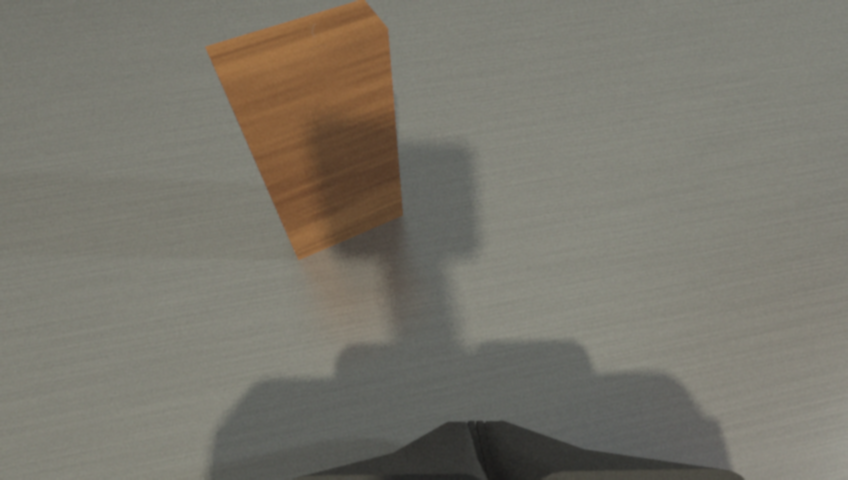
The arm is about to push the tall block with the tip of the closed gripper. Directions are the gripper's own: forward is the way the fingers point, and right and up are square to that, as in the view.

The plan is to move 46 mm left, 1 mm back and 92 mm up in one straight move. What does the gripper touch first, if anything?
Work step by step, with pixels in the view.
Path of the gripper's tip: (475, 454) to (236, 14)
Height above the table: 7 mm to 67 mm
After 77 mm, a finger hits the tall block at (265, 92).
Answer: The tall block

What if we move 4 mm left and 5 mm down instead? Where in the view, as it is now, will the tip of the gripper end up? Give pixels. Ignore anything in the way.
(459, 475)

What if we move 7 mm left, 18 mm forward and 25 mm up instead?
(439, 319)

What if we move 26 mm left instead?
(355, 456)
